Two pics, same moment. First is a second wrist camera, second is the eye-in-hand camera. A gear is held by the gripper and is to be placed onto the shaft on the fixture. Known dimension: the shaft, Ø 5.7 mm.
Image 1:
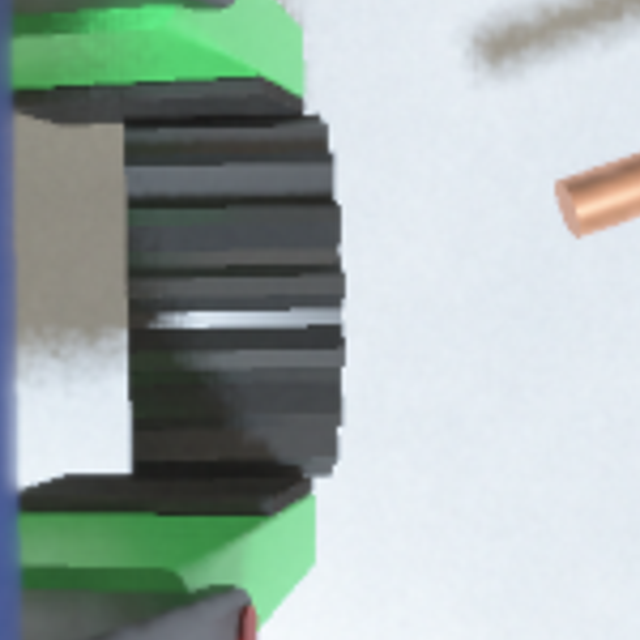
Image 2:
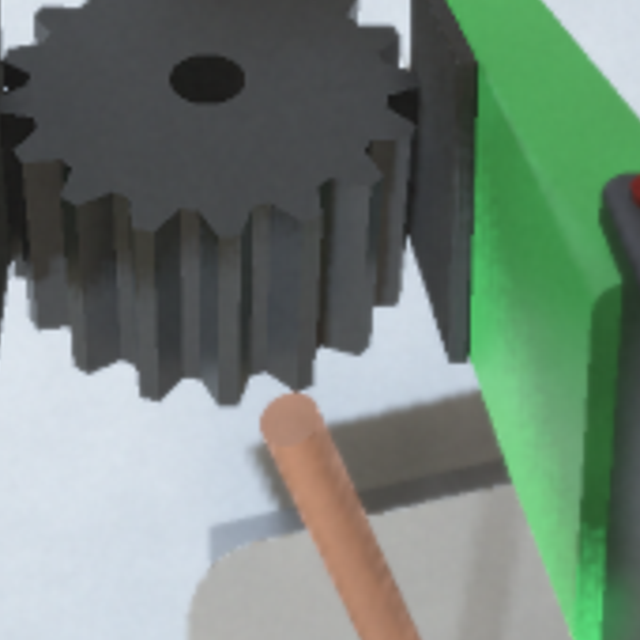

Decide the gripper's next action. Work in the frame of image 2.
Swing the gear's rear end 17 degrees to the left and 5 degrees further from the camera, pivoting on its leading end. Then push it straight on.
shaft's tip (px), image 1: (567, 209)
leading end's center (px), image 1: (323, 294)
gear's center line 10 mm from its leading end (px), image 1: (214, 296)
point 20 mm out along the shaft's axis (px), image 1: (363, 280)
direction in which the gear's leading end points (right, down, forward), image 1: [1.00, -0.02, 0.03]
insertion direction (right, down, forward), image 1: [0.95, -0.32, 0.04]
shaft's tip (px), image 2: (289, 419)
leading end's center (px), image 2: (208, 243)
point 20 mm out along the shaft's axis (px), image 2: (222, 274)
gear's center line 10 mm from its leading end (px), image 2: (207, 155)
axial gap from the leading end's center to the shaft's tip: 24 mm
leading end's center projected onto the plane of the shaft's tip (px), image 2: (289, 418)
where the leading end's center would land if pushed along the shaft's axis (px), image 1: (567, 209)
